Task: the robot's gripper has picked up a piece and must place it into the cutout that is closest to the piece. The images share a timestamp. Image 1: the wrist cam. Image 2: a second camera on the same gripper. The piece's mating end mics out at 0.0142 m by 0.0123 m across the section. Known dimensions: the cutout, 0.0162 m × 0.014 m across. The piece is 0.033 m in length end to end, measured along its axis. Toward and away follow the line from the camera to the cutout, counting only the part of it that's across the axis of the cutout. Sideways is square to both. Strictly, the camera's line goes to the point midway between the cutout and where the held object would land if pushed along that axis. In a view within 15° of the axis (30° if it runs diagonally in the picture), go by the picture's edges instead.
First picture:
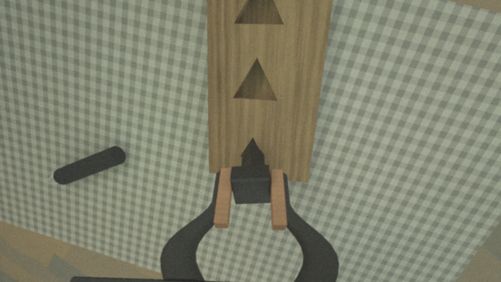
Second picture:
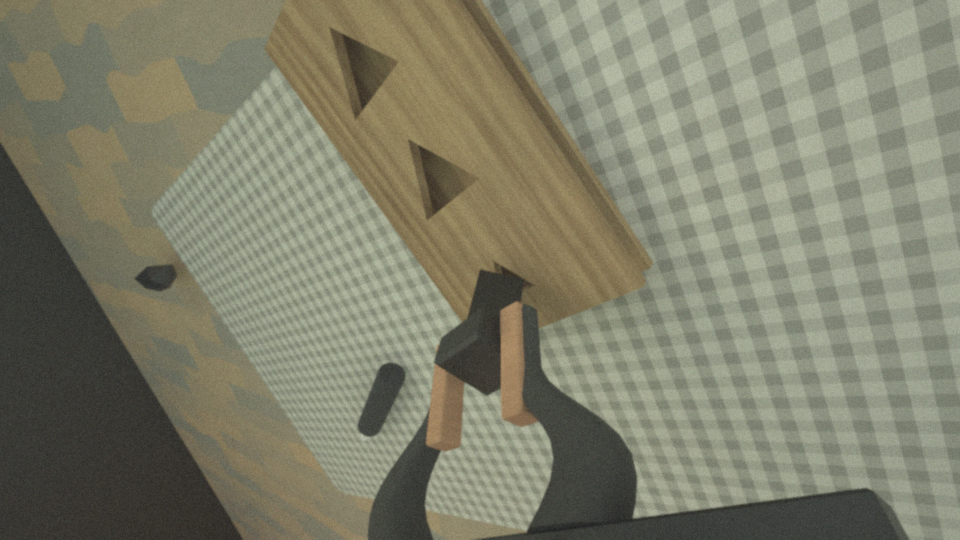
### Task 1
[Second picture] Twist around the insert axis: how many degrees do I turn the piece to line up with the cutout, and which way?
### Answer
6°, clockwise
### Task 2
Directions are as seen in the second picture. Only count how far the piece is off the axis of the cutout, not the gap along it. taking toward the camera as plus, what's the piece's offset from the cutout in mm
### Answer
+1.3 mm
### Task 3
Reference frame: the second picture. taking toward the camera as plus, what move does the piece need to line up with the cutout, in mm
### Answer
-1.3 mm
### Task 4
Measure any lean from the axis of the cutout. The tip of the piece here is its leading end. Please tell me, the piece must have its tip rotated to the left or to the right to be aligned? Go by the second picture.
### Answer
To the right.
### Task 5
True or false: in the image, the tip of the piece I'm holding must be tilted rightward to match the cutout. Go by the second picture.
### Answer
True
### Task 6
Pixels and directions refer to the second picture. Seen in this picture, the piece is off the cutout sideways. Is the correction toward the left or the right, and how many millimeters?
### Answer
Toward the right, 2.2 mm
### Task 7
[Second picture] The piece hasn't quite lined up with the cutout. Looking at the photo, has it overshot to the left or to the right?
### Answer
It has overshot to the left.
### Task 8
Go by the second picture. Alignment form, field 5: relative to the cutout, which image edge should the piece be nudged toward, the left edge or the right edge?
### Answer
Right edge
